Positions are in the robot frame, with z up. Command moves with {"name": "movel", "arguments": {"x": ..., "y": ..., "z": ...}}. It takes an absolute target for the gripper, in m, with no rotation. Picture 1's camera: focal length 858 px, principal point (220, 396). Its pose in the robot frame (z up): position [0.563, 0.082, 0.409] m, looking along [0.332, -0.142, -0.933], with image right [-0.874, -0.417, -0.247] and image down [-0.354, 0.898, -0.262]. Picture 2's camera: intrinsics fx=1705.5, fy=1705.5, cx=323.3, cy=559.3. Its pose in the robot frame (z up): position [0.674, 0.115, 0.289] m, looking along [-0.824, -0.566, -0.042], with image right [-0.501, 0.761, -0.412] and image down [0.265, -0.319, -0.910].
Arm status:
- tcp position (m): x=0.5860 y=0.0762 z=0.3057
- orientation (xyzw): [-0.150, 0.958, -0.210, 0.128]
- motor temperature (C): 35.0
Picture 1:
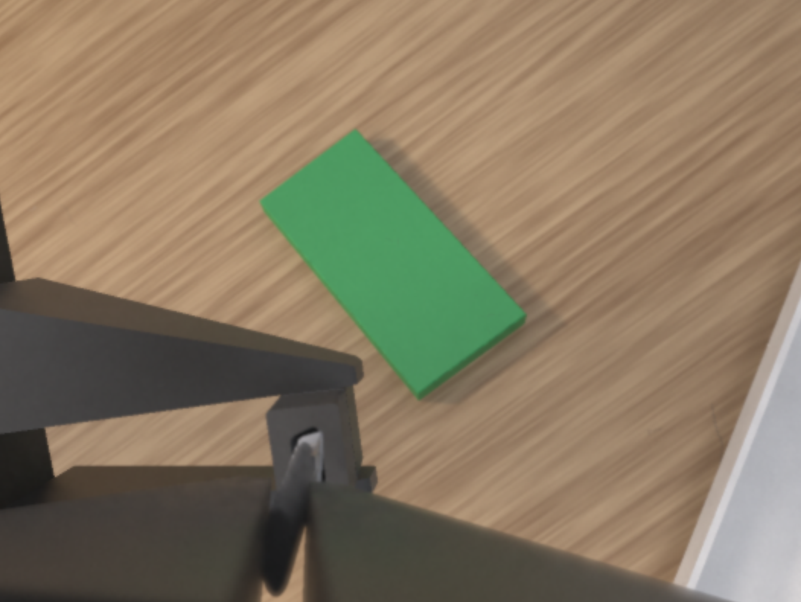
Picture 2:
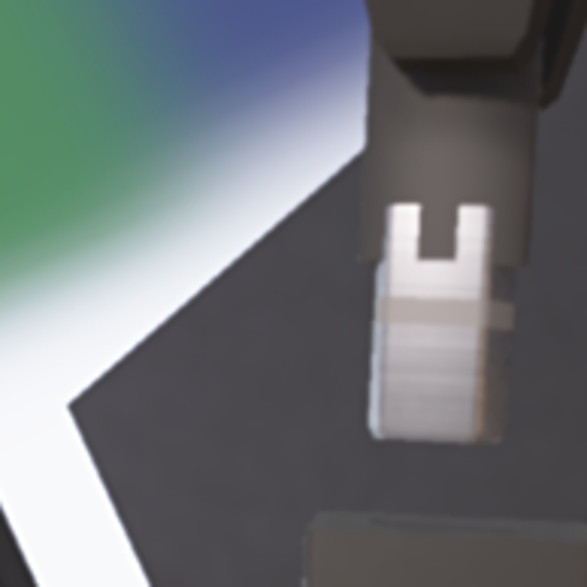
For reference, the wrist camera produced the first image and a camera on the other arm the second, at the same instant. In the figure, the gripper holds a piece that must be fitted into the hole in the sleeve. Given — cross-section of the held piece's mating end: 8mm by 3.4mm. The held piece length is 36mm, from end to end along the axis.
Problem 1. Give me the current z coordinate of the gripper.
0.3057
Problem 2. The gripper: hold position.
{"name": "movel", "arguments": {"x": 0.5860, "y": 0.0762, "z": 0.3057}}
